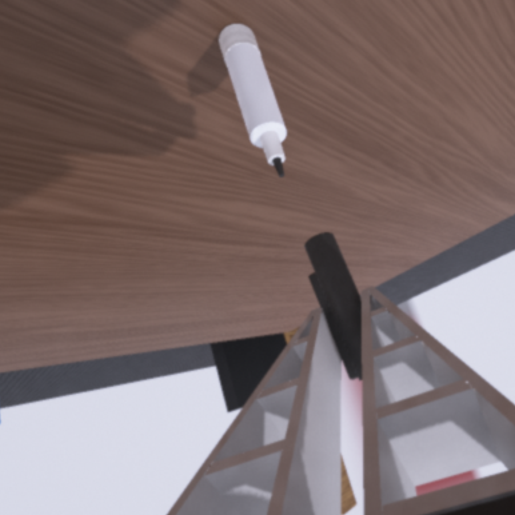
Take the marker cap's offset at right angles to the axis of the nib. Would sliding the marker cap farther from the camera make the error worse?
No
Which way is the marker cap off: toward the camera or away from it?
Toward the camera, 1.4 mm.
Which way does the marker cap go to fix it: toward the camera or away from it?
Away from the camera, 1.4 mm.
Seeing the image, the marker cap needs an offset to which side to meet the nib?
The left
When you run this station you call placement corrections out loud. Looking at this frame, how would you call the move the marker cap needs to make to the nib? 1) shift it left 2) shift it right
1
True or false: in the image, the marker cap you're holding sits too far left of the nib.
False
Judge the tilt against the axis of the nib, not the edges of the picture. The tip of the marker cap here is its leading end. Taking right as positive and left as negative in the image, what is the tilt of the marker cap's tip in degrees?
-4°
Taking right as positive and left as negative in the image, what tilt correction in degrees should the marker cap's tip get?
4°
